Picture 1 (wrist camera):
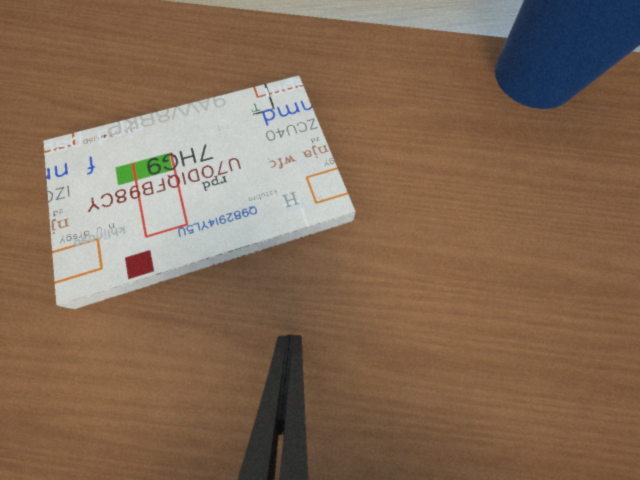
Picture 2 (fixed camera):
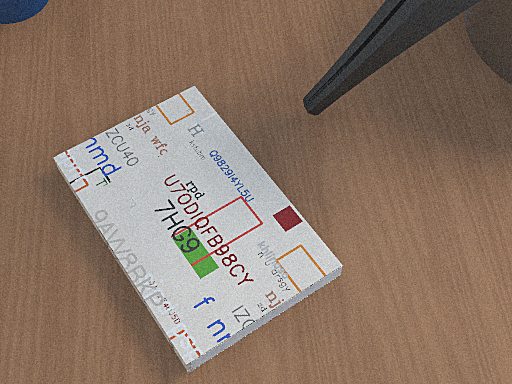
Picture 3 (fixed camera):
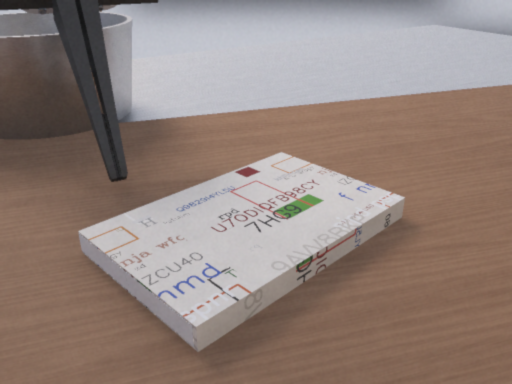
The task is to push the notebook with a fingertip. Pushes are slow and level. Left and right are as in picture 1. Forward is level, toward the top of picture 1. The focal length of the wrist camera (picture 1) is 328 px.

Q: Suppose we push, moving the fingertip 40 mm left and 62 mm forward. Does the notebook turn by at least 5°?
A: No.
